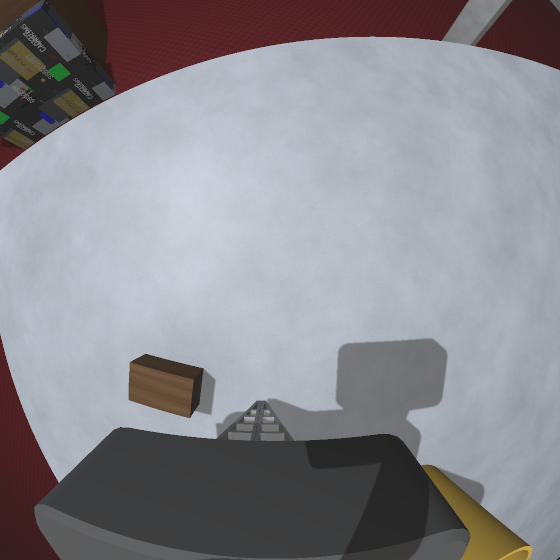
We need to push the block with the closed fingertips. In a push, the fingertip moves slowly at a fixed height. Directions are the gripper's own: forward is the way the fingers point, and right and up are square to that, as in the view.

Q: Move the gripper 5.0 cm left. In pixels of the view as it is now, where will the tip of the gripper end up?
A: (180, 404)

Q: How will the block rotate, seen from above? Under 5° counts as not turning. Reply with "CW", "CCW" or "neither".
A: CW
